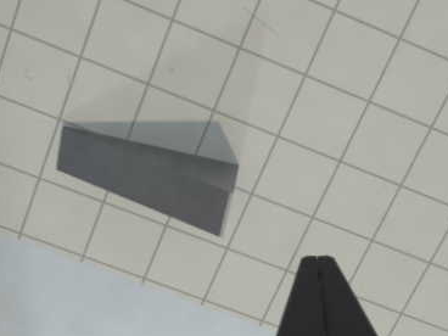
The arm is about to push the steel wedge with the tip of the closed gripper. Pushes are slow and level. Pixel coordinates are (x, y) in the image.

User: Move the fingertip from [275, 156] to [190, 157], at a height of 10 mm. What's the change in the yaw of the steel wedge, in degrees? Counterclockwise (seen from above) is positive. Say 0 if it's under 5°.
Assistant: 0
